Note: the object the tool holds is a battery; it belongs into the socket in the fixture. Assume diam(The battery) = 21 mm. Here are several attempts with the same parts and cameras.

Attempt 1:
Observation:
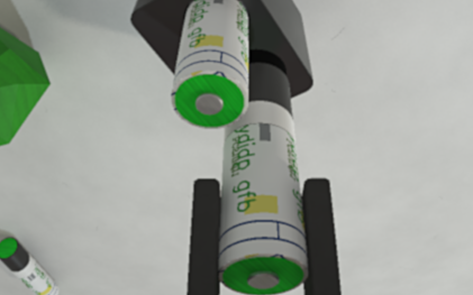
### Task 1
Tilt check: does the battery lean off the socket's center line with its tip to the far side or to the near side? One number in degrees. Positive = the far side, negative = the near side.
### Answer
0
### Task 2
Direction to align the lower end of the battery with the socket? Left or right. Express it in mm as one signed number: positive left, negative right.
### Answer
0
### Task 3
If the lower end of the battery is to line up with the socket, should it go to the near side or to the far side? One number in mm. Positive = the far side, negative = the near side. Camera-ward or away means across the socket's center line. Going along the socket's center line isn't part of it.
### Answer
+6
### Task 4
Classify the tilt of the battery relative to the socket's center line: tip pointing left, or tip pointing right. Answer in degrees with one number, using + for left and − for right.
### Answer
0

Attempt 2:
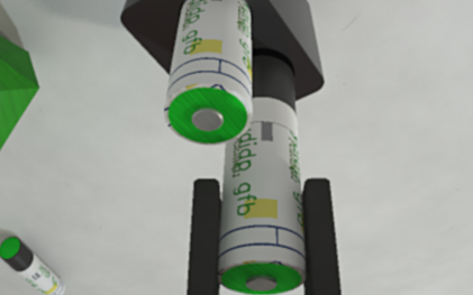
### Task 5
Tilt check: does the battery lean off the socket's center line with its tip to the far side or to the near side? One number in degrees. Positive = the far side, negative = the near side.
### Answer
-2
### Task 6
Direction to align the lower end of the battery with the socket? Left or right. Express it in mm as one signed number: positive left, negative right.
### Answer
0
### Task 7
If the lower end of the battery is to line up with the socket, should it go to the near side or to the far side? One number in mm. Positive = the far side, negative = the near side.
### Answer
0
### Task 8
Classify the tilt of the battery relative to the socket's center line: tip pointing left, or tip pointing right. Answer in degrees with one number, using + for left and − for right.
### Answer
-1

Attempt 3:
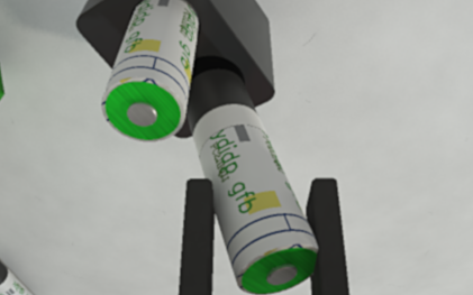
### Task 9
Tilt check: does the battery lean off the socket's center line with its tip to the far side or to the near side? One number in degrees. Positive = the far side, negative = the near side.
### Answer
+2
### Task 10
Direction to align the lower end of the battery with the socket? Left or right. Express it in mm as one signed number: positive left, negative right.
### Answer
+1
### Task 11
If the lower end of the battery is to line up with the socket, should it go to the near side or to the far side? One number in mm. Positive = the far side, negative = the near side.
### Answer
-1
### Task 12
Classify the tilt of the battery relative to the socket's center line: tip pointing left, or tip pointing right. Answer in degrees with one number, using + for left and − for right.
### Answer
+15

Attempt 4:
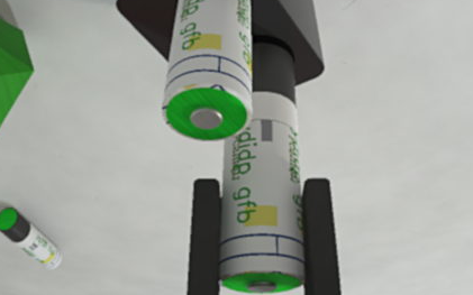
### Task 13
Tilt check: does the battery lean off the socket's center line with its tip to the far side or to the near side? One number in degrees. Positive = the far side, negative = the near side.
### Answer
-5
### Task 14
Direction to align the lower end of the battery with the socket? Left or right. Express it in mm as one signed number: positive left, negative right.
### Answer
0
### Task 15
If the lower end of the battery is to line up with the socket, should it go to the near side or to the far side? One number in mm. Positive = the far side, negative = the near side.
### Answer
+1
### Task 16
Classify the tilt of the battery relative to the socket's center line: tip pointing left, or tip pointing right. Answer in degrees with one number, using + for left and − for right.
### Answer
-1

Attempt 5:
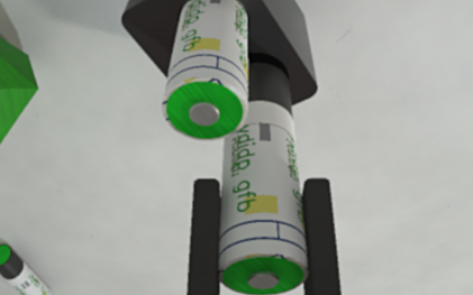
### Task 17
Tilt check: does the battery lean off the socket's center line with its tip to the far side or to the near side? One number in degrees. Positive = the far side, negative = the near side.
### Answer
0
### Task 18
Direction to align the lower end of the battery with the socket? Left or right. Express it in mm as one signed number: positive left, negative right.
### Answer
0
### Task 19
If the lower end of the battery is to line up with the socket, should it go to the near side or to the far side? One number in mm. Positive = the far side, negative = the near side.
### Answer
0
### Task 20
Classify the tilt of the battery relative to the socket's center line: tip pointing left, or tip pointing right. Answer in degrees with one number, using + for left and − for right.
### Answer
0

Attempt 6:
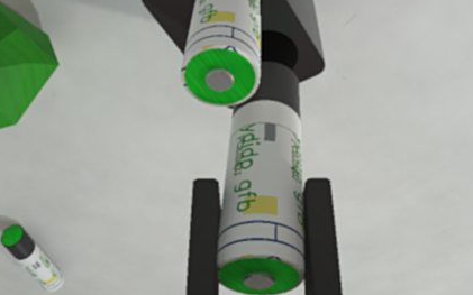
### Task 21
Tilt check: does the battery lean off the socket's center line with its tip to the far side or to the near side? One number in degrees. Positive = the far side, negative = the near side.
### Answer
0
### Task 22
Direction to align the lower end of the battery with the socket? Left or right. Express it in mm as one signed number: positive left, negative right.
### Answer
0
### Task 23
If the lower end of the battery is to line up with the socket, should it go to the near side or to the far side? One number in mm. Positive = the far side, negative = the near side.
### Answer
0
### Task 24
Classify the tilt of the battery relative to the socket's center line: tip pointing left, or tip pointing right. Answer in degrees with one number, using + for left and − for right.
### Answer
-2

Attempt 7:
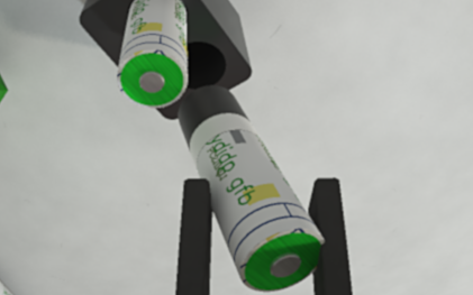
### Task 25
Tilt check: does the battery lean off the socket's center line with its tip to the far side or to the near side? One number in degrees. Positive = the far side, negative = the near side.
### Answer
+7
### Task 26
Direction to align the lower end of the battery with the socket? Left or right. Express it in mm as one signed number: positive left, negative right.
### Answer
+3
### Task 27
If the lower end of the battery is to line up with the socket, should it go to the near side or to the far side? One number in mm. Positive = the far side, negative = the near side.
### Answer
+1
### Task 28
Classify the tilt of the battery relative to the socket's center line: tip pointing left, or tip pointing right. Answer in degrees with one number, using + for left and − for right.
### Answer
+11

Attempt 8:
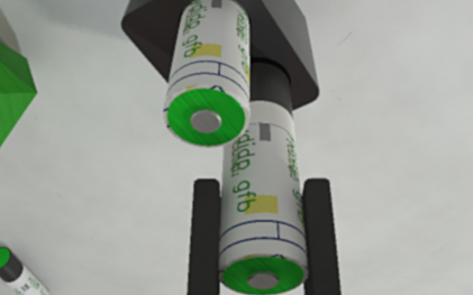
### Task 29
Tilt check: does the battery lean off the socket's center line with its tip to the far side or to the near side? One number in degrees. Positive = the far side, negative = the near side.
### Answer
0
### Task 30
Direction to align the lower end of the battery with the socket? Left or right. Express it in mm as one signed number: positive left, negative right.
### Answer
0
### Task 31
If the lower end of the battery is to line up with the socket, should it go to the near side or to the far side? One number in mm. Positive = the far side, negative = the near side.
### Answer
0
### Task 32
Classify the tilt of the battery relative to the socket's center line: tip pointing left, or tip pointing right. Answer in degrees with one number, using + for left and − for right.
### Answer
0
